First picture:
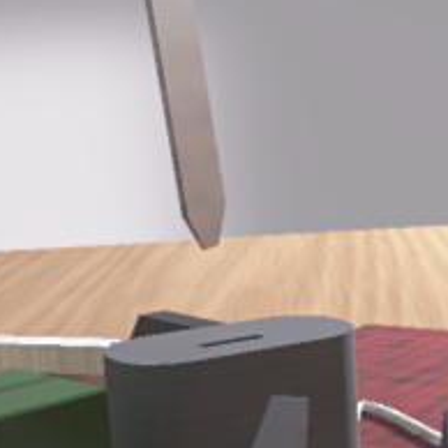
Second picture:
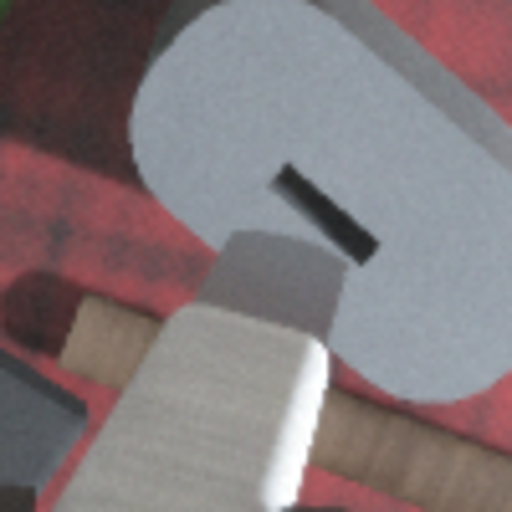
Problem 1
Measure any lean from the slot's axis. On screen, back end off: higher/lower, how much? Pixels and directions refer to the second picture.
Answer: Higher, 4°
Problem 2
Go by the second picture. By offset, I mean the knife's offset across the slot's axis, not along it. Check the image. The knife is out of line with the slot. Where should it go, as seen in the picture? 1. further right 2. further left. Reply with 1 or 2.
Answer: 1
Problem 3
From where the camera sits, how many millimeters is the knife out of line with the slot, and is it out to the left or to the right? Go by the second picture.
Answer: 3.7 mm, to the left
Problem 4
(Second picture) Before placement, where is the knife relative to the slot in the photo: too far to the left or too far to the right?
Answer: It's too far to the left.
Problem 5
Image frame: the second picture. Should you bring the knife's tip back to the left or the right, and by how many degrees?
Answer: The left, 4°
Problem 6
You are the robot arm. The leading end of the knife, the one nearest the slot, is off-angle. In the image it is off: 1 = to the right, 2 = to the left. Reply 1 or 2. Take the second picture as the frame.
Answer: 1
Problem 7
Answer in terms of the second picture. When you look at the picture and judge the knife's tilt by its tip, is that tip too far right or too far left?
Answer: The tip is too far right.
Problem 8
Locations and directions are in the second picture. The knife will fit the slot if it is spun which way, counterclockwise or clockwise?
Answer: clockwise
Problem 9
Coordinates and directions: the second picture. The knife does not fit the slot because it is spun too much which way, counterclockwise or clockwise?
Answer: counterclockwise
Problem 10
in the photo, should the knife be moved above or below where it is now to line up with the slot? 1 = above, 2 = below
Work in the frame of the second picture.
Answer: 2
